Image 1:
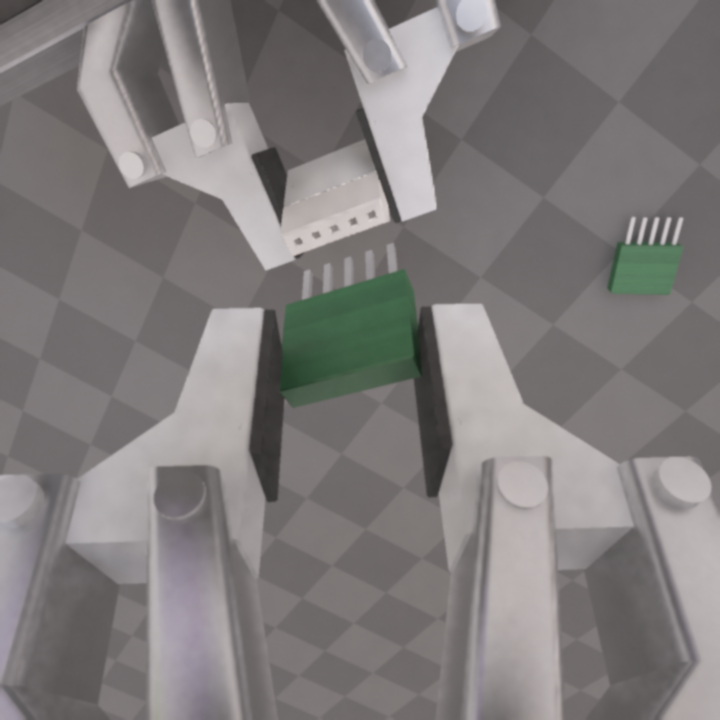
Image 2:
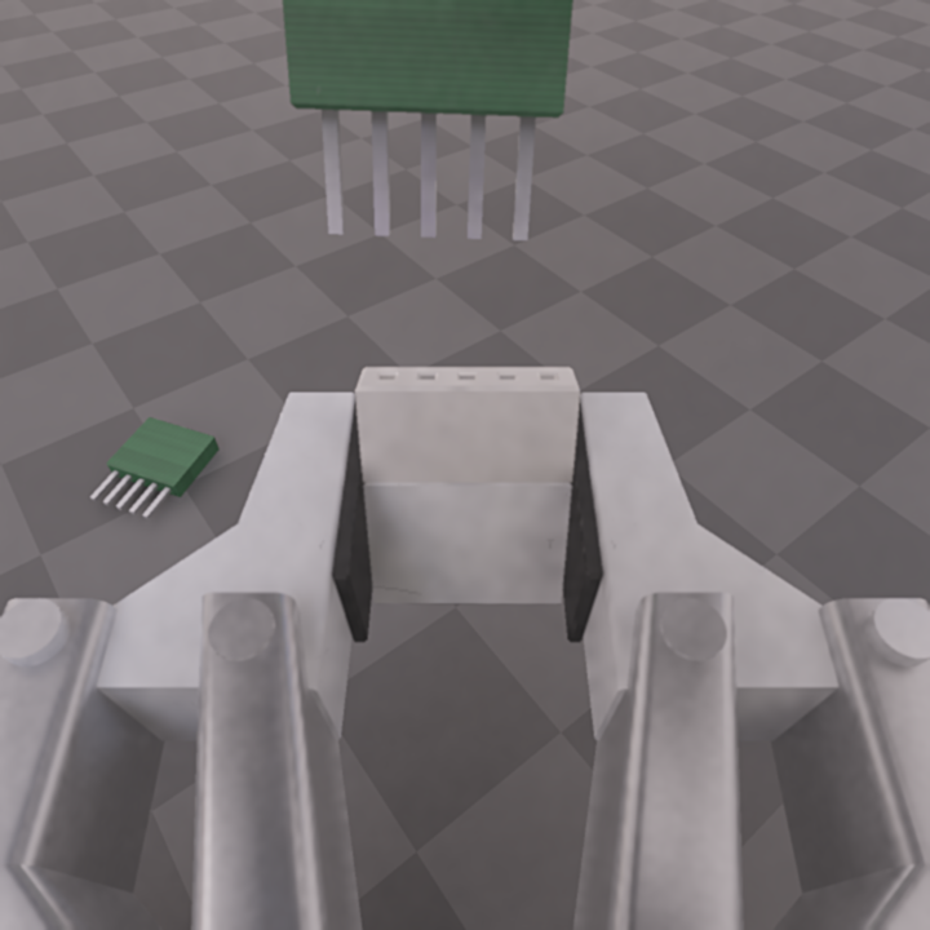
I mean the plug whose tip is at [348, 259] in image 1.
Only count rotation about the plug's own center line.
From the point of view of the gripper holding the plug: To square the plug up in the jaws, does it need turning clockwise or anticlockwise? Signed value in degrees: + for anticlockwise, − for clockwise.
-21

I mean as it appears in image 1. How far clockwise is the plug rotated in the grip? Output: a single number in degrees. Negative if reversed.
-21

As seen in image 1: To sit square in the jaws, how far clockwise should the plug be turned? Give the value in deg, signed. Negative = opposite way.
21

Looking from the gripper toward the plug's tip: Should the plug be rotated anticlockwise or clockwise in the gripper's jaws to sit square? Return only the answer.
clockwise
